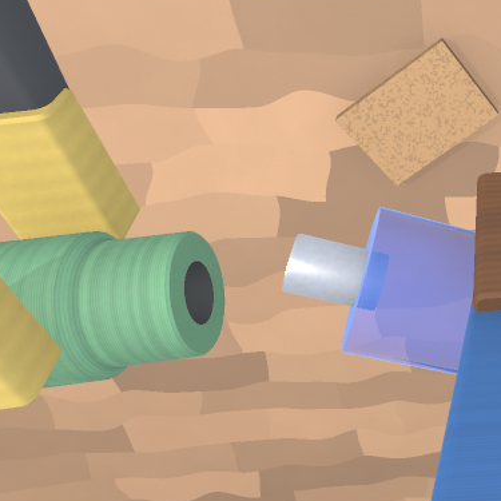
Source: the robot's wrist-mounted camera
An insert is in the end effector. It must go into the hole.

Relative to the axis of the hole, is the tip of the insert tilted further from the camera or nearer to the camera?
nearer
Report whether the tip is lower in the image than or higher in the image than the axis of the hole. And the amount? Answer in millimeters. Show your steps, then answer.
Tip at (290, 261), hole at (199, 292)
Gap along the axis ≈ 13.2 mm
Pushed straight in, it lands at (193, 273)
Its miss has a component of 19.6 px toward the top of the picture
Scale that way ≈ 7.15 px/mm
Offset = 19.6 / 7.15 = 2.7 mm
Answer: 2.7 mm higher
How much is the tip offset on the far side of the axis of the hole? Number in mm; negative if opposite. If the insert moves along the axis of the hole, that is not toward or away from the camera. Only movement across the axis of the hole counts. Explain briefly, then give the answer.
Tip at (290, 261), hole at (199, 292)
Gap along the axis ≈ 13.2 mm
Pushed straight in, it lands at (193, 273)
Its miss has a component of 4.5 px nearer to the camera
Scale that way ≈ 3.28 px/mm
Offset = 4.5 / 3.28 = 1.4 mm
Answer: -1.4
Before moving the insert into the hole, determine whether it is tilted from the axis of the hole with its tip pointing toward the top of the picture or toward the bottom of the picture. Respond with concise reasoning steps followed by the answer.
Tip at (290, 261)
20 mm back along its center line: (428, 293)
If it were straight, that would be at (432, 244)
The difference has a component of 48.5 px toward the bottom of the picture
At about 6.84 px/mm, that's 48.5 / 6.84 = 7.1 mm
Its back end leans asin(7.1 / 20) = 21° that way, so its tip points toward the top of the picture
Answer: up
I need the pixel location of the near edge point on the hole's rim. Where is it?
(184, 295)
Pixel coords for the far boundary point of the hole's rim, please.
(213, 290)
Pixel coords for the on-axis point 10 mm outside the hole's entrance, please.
(272, 283)
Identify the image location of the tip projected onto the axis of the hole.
(295, 280)
